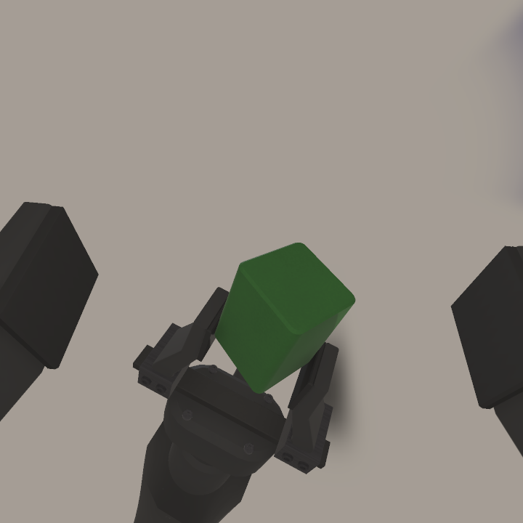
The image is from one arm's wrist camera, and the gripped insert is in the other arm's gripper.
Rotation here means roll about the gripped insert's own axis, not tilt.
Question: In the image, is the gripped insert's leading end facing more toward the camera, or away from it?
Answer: toward

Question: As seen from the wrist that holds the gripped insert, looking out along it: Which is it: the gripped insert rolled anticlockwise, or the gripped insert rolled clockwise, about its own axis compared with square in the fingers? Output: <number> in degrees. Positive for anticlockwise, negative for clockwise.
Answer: 30
